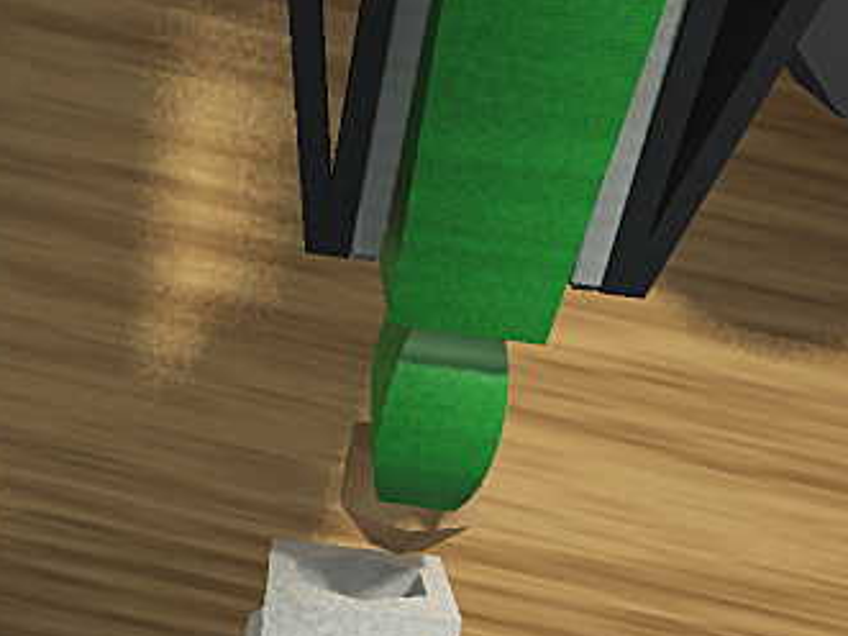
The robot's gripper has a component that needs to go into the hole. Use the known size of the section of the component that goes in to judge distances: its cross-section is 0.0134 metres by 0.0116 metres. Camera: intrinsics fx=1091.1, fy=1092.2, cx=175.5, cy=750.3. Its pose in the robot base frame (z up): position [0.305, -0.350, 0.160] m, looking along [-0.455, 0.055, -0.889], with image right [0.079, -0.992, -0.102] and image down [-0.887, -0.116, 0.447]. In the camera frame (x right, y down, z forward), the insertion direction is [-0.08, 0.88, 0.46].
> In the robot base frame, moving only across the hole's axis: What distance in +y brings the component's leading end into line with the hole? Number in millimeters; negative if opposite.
3.1
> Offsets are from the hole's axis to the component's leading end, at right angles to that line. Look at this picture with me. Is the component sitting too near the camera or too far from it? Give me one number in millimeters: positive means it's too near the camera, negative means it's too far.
-3.3 mm
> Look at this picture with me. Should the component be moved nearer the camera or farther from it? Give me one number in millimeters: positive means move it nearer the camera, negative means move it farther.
+3.3 mm
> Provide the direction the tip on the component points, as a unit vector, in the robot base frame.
[-0.99, 0.04, -0.13]
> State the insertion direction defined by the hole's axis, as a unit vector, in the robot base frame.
[-1.00, 0.00, -0.01]
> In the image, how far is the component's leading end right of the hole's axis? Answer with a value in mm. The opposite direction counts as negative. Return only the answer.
2.8
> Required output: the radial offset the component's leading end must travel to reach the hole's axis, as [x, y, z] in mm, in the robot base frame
[0.0, 3.1, 3.0]
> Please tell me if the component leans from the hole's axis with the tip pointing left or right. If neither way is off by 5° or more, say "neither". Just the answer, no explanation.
neither
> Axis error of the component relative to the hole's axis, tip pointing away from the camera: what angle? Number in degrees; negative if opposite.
7
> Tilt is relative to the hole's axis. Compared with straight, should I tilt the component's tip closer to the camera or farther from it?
Closer to the camera.
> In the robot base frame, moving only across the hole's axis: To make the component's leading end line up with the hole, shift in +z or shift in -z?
+z
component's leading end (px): (395, 542)
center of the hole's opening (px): (359, 576)
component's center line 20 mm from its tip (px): (448, 317)
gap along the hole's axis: 2.7 mm
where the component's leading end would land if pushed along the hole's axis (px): (391, 570)
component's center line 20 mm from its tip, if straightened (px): (436, 311)
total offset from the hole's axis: 4.3 mm
